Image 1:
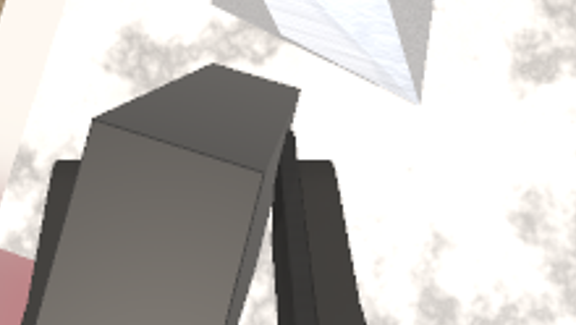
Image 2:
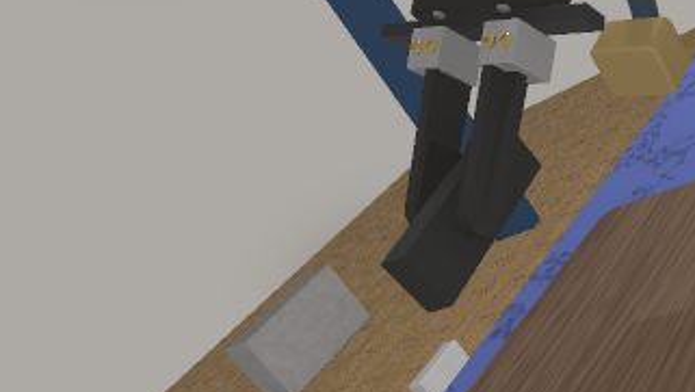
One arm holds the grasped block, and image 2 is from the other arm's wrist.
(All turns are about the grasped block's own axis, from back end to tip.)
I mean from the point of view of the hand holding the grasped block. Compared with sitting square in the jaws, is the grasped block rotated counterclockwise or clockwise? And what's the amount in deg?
clockwise, 16°
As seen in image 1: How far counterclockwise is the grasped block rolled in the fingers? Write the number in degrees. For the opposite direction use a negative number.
-16
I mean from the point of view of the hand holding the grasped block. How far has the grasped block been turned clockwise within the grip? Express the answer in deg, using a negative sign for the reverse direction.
16
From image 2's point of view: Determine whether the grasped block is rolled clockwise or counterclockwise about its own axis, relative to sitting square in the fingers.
counterclockwise
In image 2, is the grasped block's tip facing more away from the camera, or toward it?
toward
